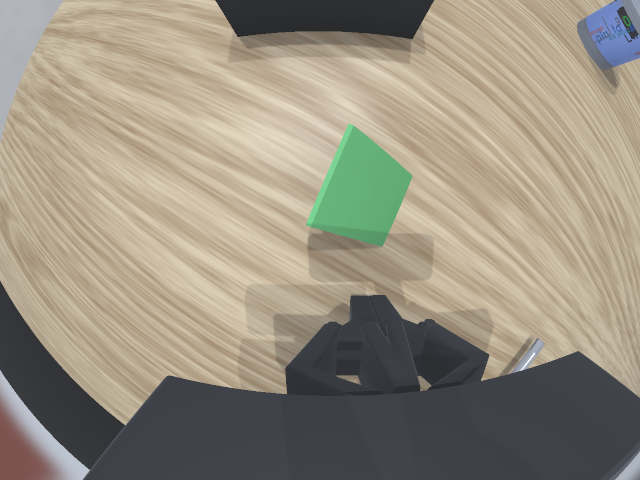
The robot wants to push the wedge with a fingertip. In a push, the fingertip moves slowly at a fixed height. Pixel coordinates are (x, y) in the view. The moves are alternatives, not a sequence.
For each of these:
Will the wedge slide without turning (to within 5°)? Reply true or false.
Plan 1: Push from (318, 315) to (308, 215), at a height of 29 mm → false
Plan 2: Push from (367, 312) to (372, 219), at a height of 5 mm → false
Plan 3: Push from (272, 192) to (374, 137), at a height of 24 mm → false
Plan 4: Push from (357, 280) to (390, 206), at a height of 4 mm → false
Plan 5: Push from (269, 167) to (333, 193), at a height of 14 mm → false
